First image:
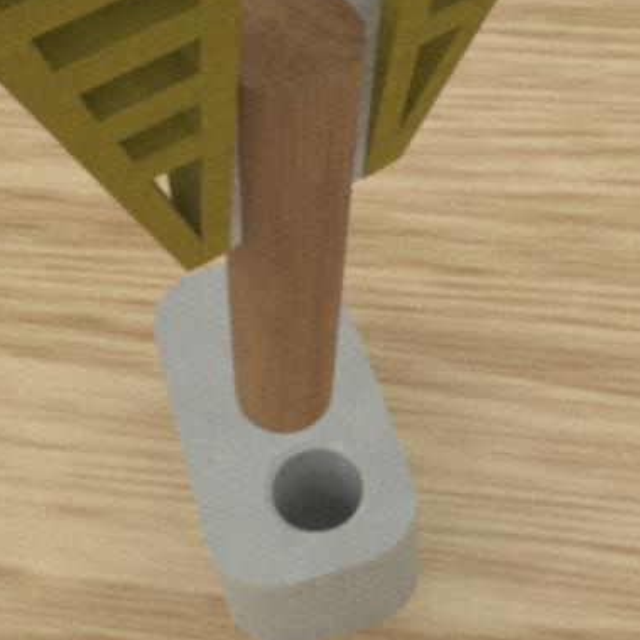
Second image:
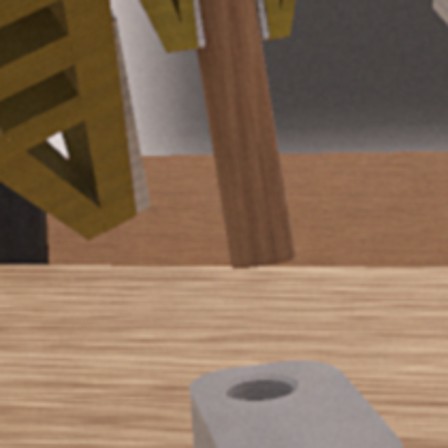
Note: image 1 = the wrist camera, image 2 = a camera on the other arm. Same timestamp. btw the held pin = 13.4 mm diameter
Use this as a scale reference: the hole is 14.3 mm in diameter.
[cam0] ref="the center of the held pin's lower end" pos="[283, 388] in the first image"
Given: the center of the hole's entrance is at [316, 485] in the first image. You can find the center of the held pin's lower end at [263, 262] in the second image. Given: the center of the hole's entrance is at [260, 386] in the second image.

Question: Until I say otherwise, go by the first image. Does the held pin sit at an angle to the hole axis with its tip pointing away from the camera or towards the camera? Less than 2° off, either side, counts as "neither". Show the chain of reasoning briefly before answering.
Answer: Tip at [283, 388]
50 mm back along its center line: [286, 173]
If it were straight, that would be at [232, 127]
The difference has a component of 49.9 px towards the camera
At about 6.93 px/mm, that's 49.9 / 6.93 = 7.2 mm
Its rear end leans asin(7.2 / 50) = 8° that way, so its tip points away from the camera
Final answer: Away
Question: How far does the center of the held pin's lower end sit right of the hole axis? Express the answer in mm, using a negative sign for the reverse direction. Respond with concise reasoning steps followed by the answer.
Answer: Tip at [283, 388], hole at [316, 485]
Gap along the axis ≈ 27.0 mm
Pushed straight in, it lands at [302, 484]
Its miss has a component of 13.7 px left
Scale that way ≈ 6.5 px/mm
Offset = 13.7 / 6.5 = 2.1 mm
Final answer: -2.1
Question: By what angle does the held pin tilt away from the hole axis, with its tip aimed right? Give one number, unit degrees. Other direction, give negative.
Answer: -5
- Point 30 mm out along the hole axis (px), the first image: [297, 378]
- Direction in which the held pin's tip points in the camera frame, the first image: [0.00, 0.53, 0.85]
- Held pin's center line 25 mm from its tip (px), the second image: [244, 142]
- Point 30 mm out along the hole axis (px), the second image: [252, 248]
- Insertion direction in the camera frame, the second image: [0.05, 0.98, 0.17]
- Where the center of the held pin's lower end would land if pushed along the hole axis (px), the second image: [270, 387]
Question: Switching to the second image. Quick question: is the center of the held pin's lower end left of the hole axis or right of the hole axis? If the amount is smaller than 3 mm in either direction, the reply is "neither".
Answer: neither
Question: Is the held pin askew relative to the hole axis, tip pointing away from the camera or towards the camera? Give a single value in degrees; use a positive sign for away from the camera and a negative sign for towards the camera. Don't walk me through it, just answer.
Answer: -8
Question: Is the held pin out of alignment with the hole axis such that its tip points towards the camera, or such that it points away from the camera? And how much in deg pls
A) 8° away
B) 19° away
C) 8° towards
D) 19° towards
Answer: C
